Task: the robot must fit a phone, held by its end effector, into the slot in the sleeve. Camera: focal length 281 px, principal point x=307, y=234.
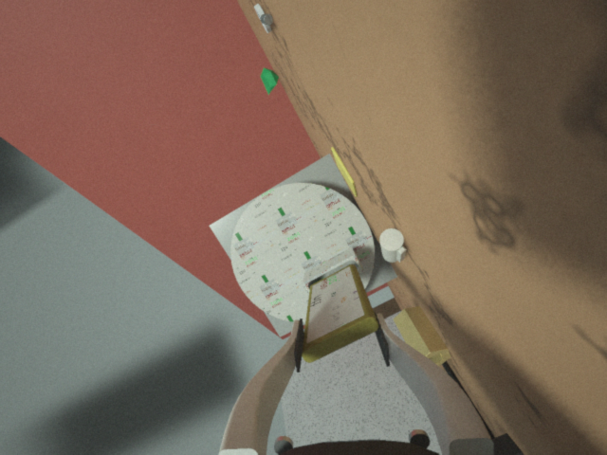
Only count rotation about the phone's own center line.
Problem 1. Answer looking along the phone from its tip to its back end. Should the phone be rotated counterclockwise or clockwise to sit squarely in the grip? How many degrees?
23.7° counterclockwise
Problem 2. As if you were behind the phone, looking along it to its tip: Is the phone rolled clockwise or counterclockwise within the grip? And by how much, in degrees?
23.7° counterclockwise
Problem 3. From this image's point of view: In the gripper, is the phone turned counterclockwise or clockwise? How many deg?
23.7° counterclockwise
